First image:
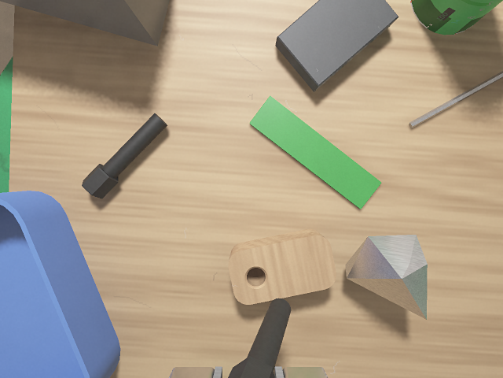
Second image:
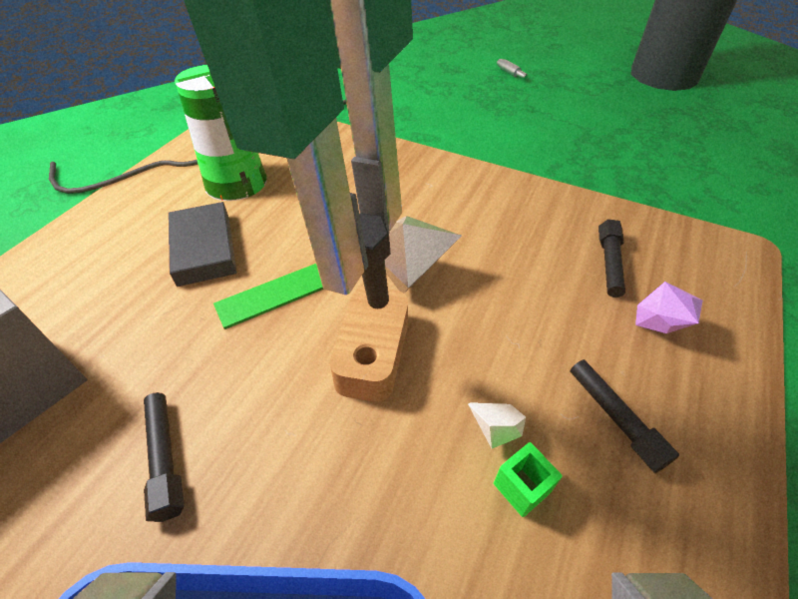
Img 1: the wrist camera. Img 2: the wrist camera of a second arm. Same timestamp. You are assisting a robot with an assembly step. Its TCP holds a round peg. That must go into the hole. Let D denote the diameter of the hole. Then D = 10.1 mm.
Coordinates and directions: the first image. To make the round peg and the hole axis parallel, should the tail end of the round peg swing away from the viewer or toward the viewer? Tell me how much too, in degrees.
toward, 3°
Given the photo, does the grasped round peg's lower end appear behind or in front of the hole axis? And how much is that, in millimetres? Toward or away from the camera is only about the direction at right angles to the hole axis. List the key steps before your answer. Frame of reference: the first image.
The first image: tip at (280, 308), hole at (256, 277)
The second image: tip at (378, 299), hole at (366, 354)
Let g be the gap along the axis, d the offset away from the first image's camera, and s the offset to the right in the first image
s ≈ 9.2 mm
In the first image it looks 13.4 mm out along the axis: 0.32 g + 0.94 d - 0.08 s = 13.4
In the second image it looks 23.0 mm out along the axis: 0.56 g - 0.3 d + 0.77 s = 23.0
Solving: g = 30.9 mm, d = 4.5 mm
So: behind, 4.5 mm
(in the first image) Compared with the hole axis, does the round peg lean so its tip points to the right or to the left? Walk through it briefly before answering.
Tip at (280, 308)
30 mm back along its center line: (264, 353)
If it were straight, that would be at (289, 347)
The difference has a component of 25.5 px to the left
At about 2.96 px/mm, that's 25.5 / 2.96 = 8.6 mm
Its tail end leans asin(8.6 / 30) = 17° that way, so its tip points to the right
So: right
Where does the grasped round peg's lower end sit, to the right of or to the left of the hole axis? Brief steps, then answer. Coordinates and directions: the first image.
Tip at (280, 308), hole at (256, 277)
Gap along the axis ≈ 30.8 mm
Pushed straight in, it lands at (274, 283)
Its miss has a component of 17.3 px to the right
Scale that way ≈ 1.89 px/mm
Offset = 17.3 / 1.89 = 9.2 mm
So: right
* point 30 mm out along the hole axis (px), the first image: (257, 301)
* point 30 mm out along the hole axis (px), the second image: (362, 314)
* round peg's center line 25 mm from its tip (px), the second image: (373, 272)
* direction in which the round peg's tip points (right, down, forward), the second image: [0.03, 0.40, 0.92]
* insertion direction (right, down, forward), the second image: [0.00, 0.65, 0.76]
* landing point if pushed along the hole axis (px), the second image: (380, 340)
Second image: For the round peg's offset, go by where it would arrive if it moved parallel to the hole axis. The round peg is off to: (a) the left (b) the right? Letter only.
b
